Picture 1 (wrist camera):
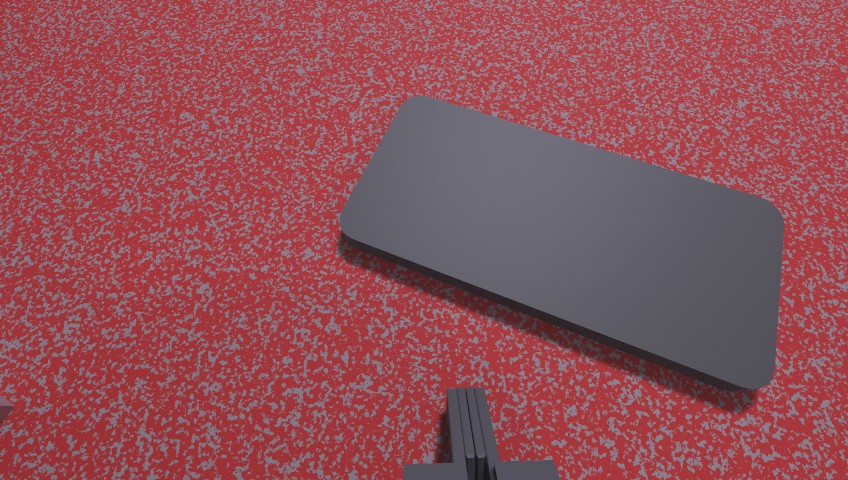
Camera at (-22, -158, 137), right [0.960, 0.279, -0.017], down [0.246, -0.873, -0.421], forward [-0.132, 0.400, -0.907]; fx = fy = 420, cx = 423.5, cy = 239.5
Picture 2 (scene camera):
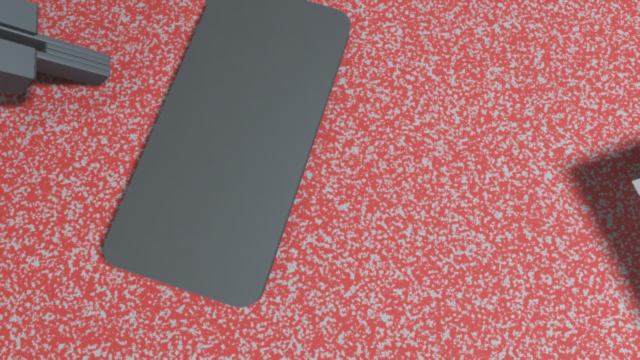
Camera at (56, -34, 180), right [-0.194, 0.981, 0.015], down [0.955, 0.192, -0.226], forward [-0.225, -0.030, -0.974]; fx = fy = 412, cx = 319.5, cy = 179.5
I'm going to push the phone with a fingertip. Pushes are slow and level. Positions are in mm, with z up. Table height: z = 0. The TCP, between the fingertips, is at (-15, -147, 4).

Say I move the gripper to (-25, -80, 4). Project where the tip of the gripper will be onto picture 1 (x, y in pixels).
(484, 204)

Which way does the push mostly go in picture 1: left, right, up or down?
up

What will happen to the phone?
It slides, and turns clockwise by about 25° (seen from above).

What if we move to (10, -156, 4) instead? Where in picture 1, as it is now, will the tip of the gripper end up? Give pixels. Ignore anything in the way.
(545, 466)

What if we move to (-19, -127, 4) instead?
(468, 336)

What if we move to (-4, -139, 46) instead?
(544, 366)
